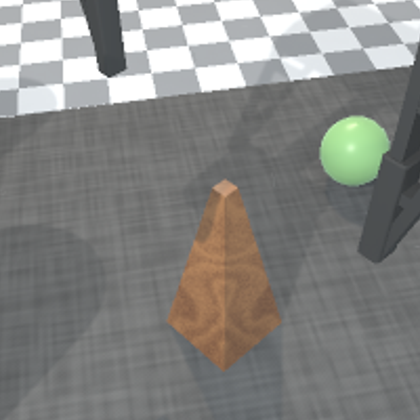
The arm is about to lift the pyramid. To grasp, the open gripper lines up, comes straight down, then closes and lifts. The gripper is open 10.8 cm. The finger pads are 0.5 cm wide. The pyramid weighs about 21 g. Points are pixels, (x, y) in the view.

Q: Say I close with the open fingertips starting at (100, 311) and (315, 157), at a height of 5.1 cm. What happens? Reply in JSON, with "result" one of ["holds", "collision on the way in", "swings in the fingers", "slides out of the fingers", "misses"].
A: {"result": "holds"}
